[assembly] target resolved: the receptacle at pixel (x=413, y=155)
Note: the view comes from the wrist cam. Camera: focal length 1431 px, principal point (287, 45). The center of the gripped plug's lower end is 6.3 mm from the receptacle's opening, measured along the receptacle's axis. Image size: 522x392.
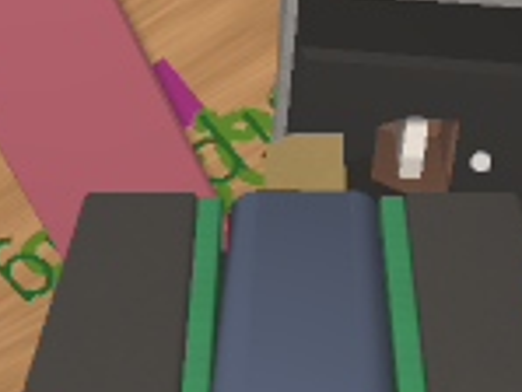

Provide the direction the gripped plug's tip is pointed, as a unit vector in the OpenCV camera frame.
[0.02, -0.44, 0.90]

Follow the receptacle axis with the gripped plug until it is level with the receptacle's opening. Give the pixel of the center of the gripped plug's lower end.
(304, 134)

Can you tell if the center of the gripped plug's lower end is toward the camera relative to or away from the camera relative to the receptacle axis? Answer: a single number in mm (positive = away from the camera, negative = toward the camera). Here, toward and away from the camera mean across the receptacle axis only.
-3.2

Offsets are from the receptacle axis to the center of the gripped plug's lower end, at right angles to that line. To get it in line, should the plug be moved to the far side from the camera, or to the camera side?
To the far side from the camera, 3.2 mm.

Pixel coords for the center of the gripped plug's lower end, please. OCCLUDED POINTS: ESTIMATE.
(304, 167)
